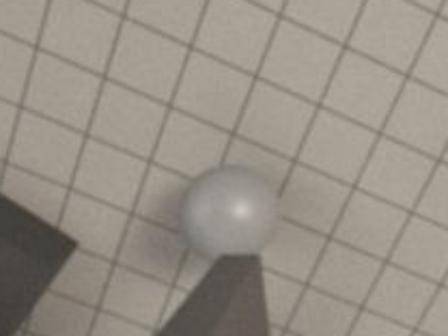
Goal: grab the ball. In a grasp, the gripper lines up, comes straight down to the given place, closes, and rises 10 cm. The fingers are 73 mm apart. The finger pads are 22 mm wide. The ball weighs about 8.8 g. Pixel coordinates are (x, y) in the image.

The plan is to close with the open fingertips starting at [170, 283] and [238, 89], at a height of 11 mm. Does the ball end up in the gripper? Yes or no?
Yes
